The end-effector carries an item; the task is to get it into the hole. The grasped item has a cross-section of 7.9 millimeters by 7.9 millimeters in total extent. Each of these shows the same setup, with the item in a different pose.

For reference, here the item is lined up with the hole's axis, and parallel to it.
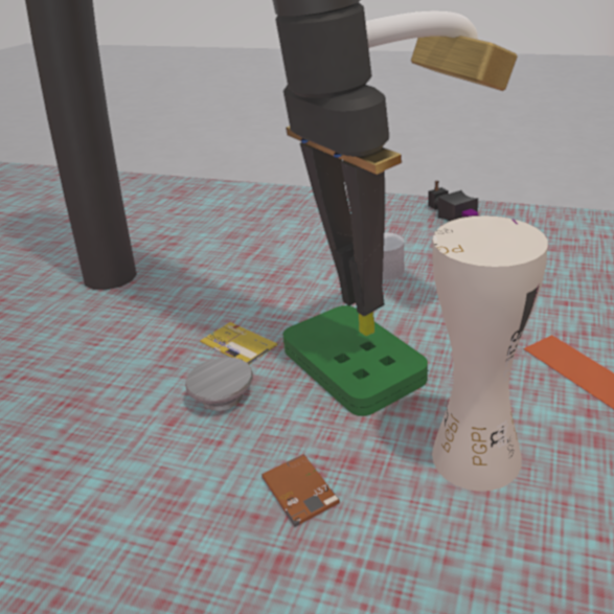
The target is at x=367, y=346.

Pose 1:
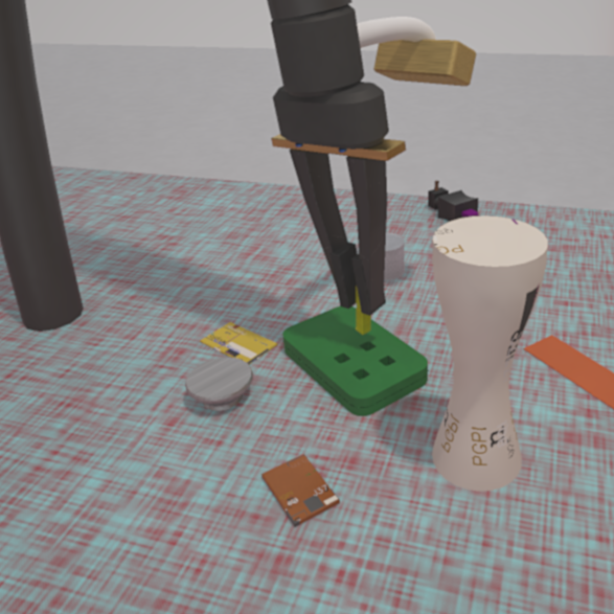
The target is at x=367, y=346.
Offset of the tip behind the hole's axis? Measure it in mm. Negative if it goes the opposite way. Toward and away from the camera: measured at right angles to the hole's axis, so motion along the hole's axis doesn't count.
7
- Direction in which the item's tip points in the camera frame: [-0.02, 0.84, 0.54]

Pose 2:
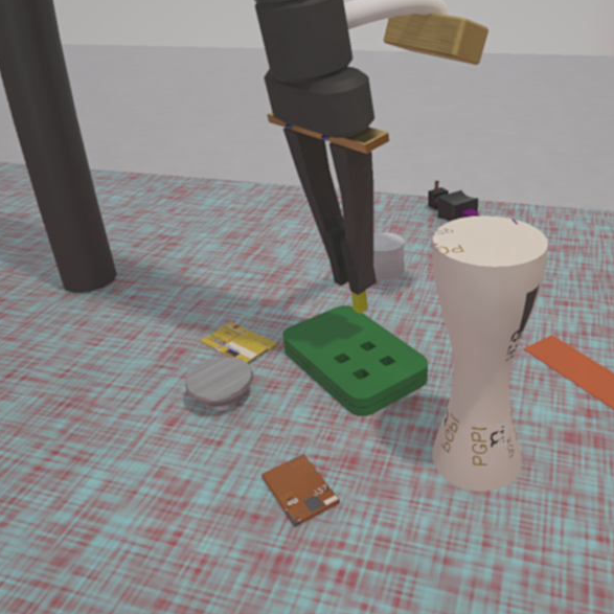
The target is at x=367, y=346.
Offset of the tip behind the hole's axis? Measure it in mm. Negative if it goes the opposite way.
16
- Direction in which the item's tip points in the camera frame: [0.08, 0.86, 0.51]

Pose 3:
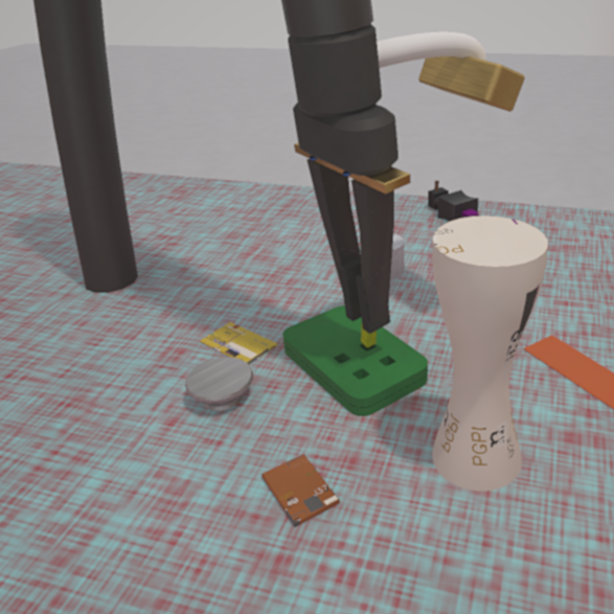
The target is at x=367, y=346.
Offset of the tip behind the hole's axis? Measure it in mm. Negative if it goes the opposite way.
2
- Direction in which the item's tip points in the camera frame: [-0.04, 0.78, 0.62]

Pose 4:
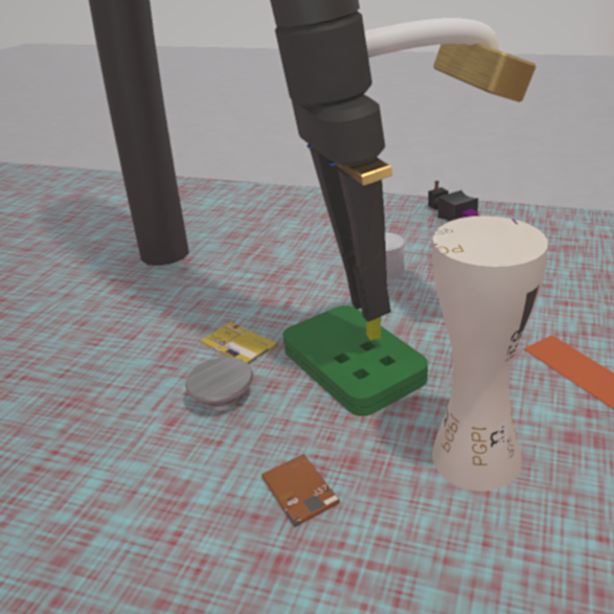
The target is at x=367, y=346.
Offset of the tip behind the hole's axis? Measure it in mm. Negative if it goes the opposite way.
0
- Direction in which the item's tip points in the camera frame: [-0.01, 0.88, 0.48]

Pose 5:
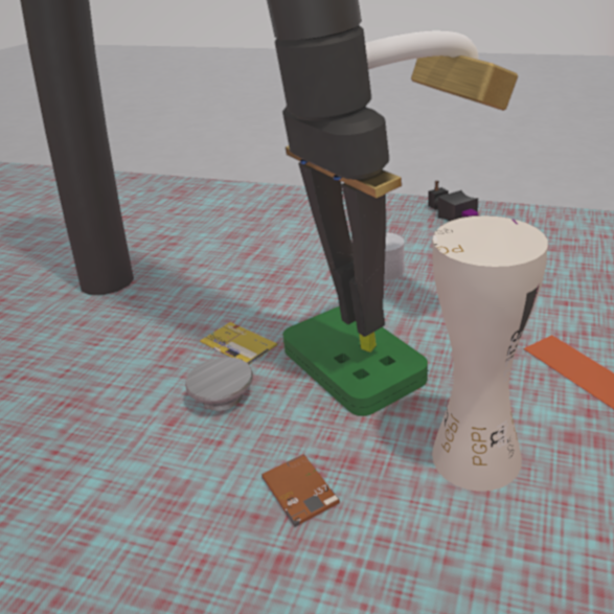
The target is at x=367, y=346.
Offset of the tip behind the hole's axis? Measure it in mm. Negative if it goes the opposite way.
-5
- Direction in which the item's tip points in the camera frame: [0.09, 0.81, 0.58]

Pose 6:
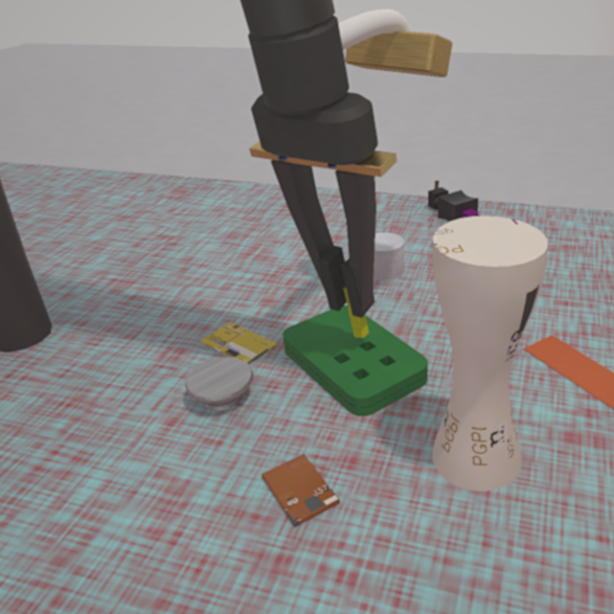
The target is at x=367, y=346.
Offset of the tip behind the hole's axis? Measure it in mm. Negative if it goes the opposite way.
1
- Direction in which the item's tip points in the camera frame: [0.18, 0.92, 0.36]

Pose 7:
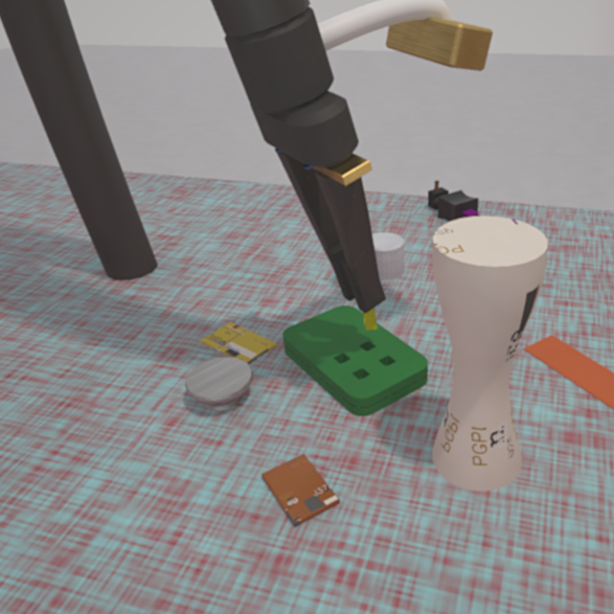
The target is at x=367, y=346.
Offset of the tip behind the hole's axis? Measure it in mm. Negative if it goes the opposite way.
1
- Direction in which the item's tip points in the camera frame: [0.09, 0.89, 0.45]
